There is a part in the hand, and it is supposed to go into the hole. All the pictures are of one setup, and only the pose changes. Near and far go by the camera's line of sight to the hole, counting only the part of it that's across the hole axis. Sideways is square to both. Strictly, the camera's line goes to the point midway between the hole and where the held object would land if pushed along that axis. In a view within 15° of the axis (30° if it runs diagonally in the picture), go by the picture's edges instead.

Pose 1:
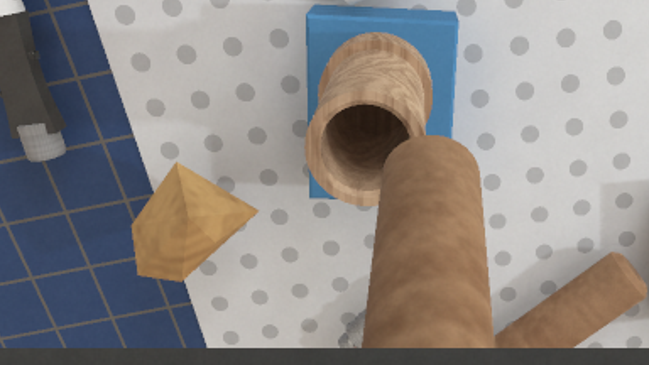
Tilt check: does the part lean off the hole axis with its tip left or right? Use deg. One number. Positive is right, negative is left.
+0.8

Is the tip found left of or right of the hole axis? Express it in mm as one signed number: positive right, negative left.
+11.7

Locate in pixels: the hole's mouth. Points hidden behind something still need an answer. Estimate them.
(365, 150)

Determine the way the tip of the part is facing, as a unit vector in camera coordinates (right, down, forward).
[0.00, -0.57, 0.82]

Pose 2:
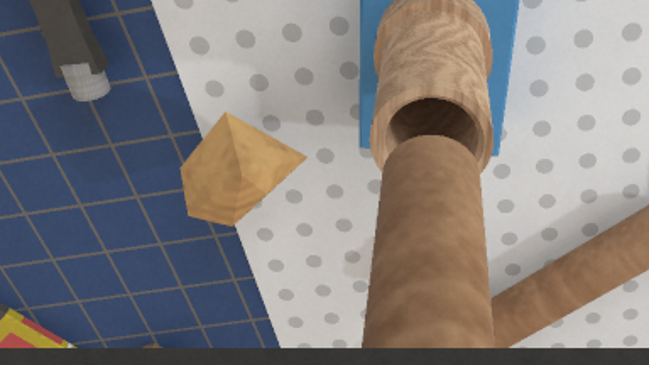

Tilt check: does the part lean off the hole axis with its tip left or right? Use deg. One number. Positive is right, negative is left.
0.0

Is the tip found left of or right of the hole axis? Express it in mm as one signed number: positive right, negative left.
0.0

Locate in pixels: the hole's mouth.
(431, 142)

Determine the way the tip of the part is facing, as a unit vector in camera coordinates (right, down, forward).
[0.00, -0.57, 0.82]

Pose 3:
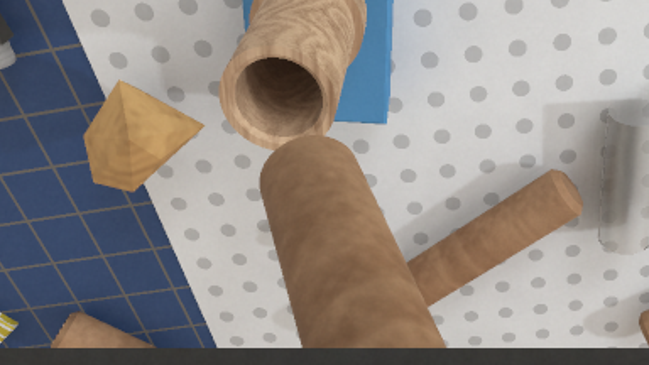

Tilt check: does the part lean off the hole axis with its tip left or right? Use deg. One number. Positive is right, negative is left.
-18.3

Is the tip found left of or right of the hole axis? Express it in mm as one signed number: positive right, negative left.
+8.8

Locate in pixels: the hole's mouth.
(277, 100)

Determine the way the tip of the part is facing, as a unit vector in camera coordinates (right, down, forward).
[-0.33, -0.56, 0.76]

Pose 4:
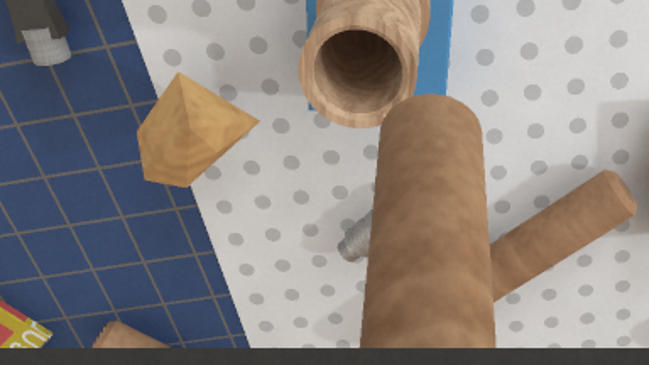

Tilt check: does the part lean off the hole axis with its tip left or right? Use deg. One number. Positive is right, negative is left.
-1.9

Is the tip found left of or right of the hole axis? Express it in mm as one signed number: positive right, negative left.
+13.8

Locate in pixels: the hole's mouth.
(357, 74)

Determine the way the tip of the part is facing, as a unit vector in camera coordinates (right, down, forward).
[0.00, -0.70, 0.72]

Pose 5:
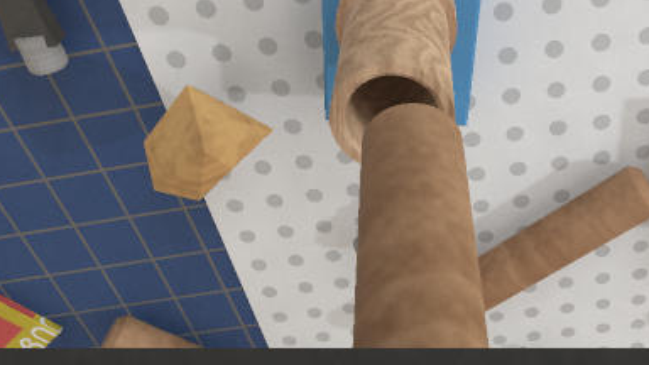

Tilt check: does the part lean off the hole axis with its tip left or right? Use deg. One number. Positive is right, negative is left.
-1.7

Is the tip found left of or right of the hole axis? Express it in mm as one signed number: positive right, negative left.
+3.4

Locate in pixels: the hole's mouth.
(392, 120)

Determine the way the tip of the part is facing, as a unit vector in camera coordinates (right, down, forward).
[-0.05, -0.67, 0.74]

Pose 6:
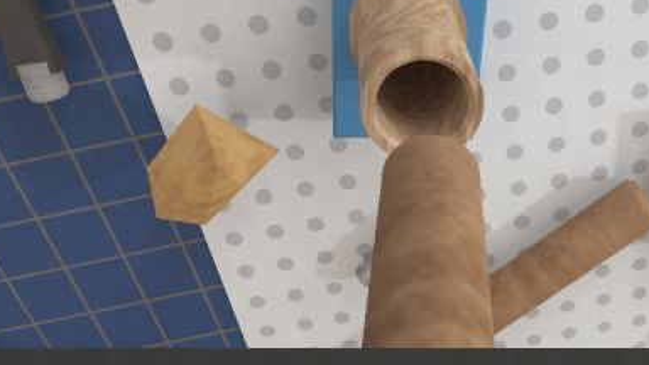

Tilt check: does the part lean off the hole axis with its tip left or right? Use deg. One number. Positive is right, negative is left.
+6.1

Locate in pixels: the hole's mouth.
(422, 107)

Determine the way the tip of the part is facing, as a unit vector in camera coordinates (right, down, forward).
[0.00, -0.57, 0.82]

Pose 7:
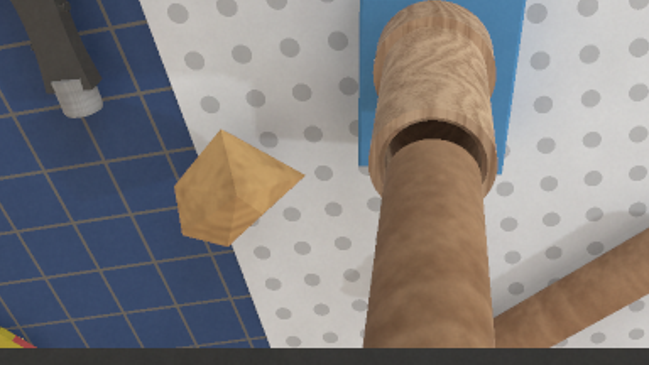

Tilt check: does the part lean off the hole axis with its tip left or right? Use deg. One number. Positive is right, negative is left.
+0.2

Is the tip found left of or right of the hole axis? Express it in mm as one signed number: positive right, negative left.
0.0

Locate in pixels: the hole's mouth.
(432, 166)

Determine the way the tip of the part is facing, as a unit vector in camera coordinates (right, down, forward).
[0.00, -0.56, 0.83]

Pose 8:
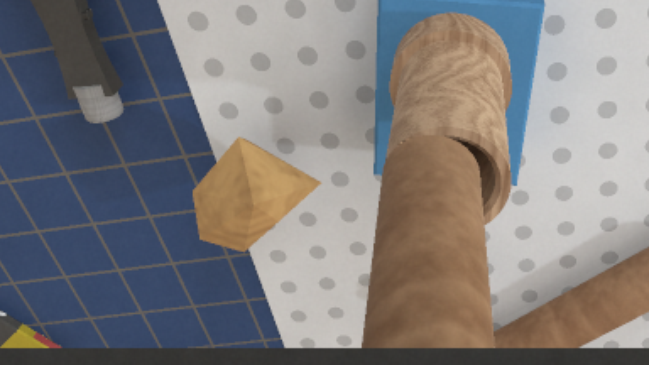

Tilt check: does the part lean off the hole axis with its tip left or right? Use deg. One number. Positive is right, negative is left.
-1.7

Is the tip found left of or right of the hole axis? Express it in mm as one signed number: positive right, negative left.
-2.8

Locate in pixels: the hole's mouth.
(446, 183)

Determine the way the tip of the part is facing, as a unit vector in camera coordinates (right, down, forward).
[0.00, -0.57, 0.82]
